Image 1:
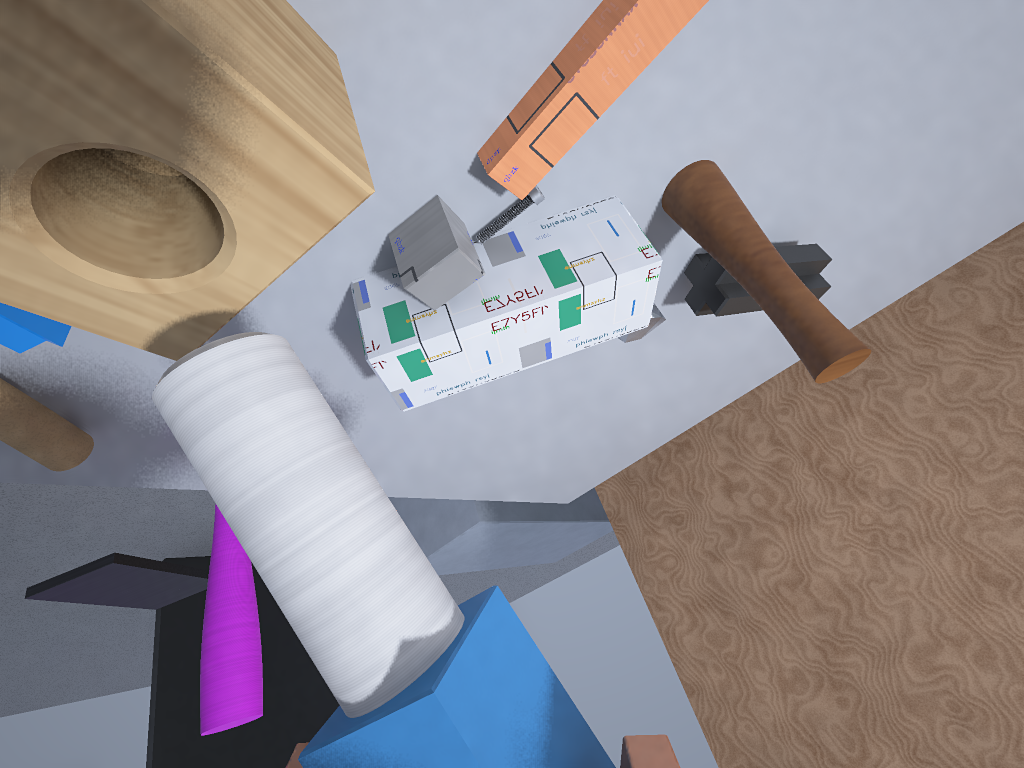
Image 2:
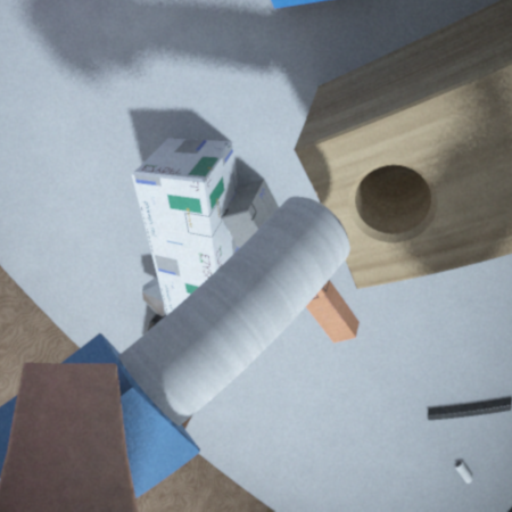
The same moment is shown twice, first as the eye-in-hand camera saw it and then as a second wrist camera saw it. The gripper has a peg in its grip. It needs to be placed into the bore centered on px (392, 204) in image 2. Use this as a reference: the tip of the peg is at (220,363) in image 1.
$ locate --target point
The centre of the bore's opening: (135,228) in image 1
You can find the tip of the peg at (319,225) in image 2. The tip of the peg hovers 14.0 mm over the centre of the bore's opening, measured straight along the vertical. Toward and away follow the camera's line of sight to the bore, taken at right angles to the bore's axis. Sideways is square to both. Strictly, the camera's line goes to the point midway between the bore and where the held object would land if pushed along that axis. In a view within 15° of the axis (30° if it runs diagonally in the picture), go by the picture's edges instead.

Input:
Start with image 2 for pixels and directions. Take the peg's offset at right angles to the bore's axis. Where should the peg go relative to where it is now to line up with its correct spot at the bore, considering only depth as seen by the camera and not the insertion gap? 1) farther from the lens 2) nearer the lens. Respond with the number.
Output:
2

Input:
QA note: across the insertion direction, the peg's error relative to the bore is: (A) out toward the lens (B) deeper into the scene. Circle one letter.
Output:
B

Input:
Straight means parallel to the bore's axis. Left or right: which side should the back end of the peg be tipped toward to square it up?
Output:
Right

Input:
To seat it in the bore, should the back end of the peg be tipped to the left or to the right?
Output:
right

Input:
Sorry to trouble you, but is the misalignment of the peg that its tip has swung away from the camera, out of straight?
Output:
No

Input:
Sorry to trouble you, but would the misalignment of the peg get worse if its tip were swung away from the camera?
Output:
No

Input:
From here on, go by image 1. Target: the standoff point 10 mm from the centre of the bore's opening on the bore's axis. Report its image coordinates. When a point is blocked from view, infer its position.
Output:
(129,268)

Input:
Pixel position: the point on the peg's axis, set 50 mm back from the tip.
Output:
(358,582)

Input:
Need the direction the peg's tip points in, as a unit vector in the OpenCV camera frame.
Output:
[-0.56, -0.83, 0.06]

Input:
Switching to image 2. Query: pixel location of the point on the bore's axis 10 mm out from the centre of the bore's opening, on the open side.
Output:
(392,224)

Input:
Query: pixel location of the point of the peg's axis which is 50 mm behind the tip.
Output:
(198,349)

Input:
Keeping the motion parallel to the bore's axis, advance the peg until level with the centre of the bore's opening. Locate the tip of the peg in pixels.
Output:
(326,198)

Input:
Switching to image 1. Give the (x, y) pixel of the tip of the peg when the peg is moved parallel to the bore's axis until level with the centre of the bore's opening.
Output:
(220,311)
